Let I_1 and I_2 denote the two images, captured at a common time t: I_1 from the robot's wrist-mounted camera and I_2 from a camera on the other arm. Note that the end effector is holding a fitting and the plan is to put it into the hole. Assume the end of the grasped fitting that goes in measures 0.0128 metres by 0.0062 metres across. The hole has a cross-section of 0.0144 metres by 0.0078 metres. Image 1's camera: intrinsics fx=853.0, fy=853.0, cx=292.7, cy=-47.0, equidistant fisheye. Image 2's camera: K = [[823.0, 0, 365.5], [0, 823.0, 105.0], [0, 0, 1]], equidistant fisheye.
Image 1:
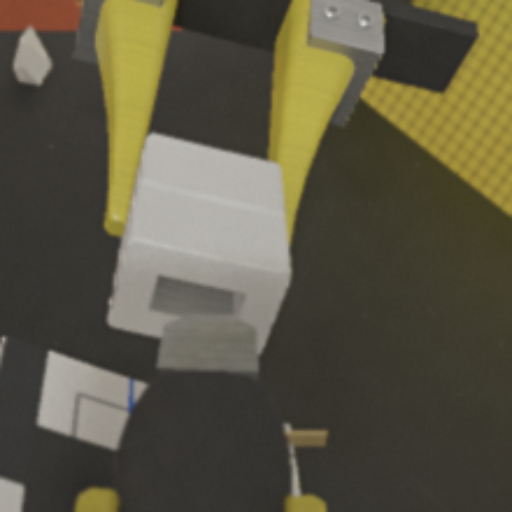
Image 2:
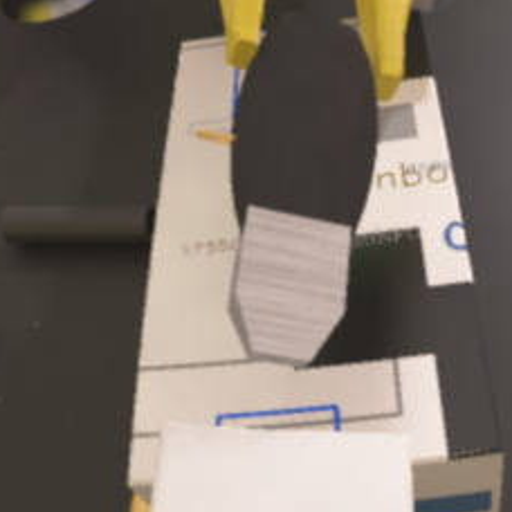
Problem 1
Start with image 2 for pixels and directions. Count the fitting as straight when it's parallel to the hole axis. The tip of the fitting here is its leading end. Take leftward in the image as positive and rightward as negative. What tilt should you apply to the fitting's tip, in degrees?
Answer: -3°

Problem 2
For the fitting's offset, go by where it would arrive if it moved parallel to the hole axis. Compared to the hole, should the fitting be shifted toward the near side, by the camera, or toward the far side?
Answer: Toward the far side, 5.4 mm.

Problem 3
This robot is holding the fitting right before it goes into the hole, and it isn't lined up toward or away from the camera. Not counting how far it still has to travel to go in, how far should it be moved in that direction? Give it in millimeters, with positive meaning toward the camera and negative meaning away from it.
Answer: -5.4 mm

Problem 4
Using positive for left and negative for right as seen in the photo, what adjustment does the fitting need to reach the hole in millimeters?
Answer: -1.2 mm

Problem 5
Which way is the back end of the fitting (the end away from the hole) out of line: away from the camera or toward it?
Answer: Toward it

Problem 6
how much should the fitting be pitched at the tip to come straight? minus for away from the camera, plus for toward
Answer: +12°
